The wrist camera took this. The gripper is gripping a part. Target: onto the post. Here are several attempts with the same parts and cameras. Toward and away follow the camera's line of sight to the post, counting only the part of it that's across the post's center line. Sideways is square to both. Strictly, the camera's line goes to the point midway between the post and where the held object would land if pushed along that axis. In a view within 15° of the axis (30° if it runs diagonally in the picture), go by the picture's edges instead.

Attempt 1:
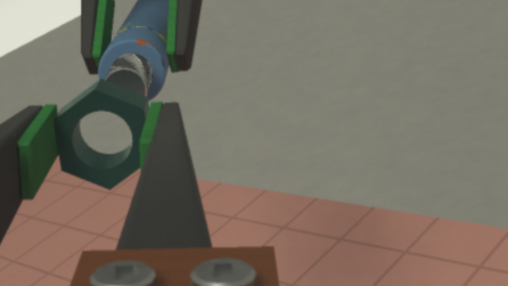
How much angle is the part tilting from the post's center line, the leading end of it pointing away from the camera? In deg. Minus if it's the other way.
0
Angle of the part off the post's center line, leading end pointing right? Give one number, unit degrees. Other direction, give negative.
0
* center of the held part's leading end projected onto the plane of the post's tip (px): (124, 90)
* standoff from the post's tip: 27.5 mm

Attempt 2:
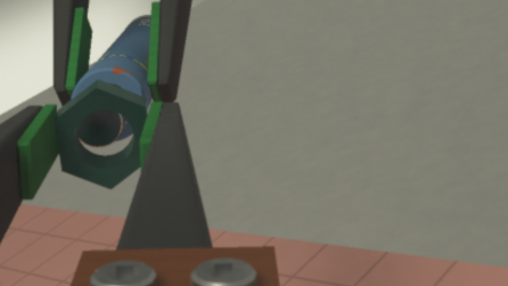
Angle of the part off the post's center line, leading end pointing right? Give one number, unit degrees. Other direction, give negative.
-5
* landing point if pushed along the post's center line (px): (108, 121)
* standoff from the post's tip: 4.9 mm

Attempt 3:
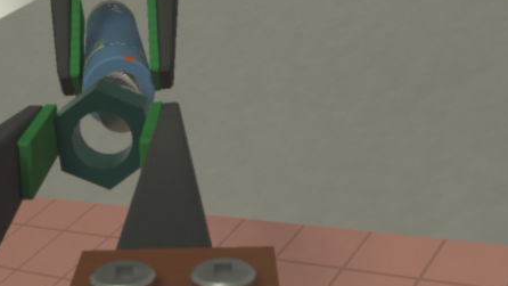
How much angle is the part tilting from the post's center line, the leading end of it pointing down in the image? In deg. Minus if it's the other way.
-1
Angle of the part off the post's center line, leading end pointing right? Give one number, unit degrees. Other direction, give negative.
8
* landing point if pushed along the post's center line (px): (107, 108)
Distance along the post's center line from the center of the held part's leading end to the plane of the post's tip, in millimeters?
Unclear from nearly end-on: about 7 to 26 mm. A side view would help.
